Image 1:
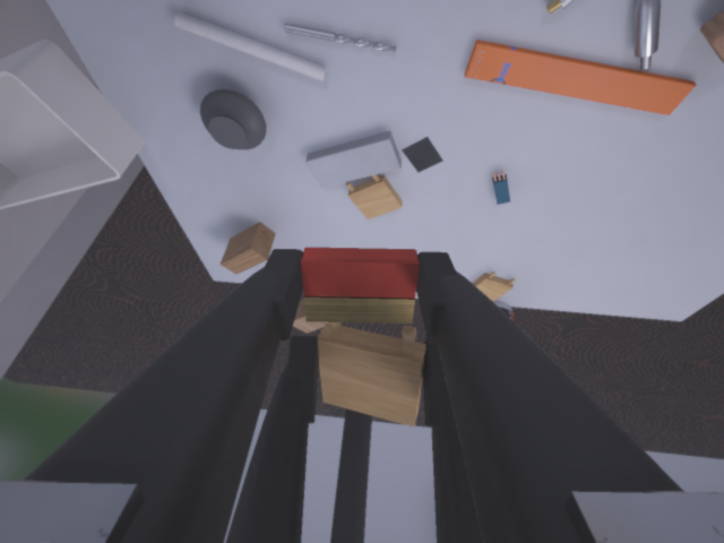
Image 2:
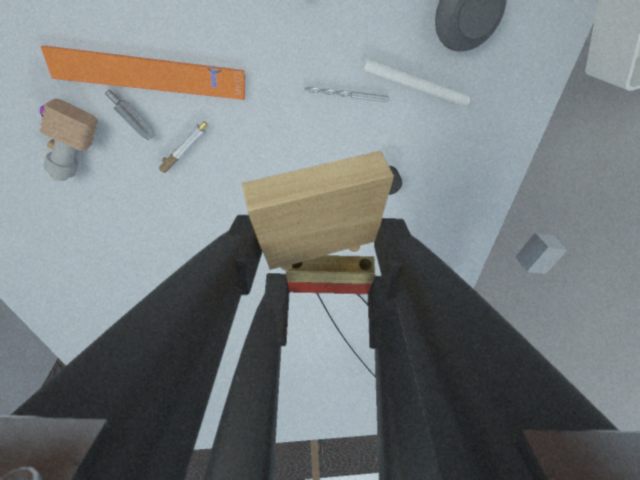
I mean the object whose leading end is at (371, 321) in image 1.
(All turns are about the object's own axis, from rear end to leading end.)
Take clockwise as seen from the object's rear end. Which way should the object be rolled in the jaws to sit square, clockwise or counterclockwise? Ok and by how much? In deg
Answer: 17 degrees clockwise
